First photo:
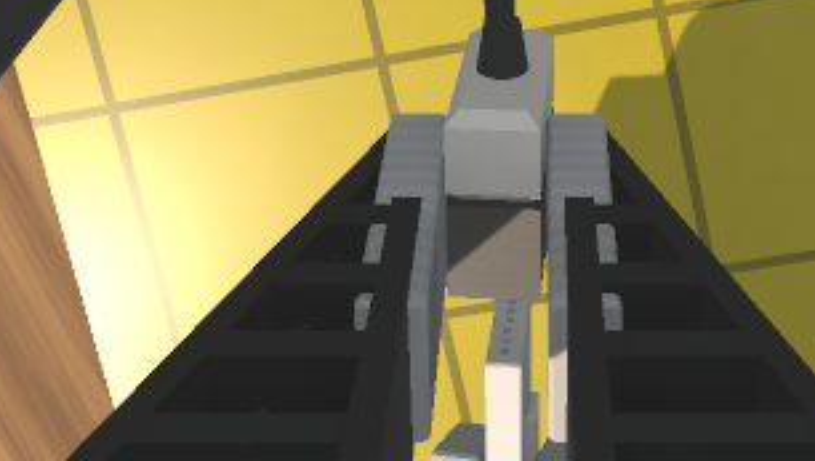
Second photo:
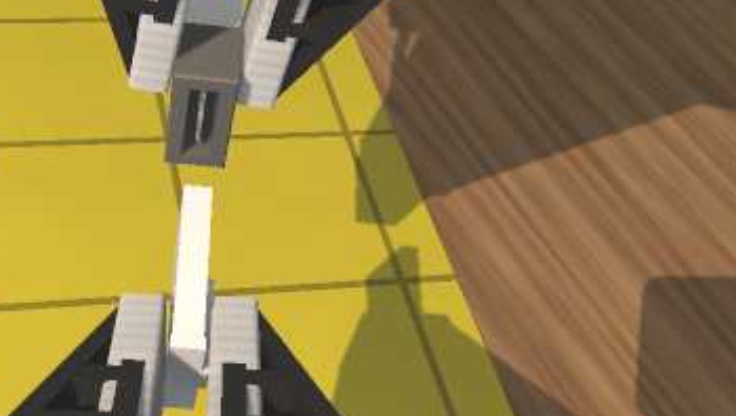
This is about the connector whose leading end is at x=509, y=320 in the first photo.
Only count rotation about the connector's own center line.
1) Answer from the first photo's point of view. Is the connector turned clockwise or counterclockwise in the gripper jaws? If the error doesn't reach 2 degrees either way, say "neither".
Counterclockwise
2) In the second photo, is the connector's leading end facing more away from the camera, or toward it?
Away
